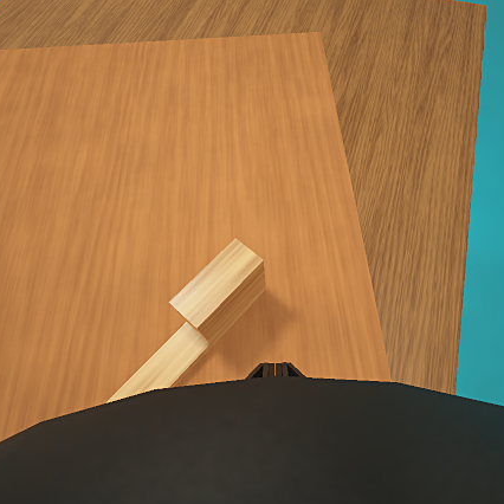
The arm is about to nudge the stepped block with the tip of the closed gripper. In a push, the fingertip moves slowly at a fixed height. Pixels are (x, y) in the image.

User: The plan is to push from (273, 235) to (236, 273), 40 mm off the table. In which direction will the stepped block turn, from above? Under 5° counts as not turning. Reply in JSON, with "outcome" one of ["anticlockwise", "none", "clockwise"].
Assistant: {"outcome": "none"}
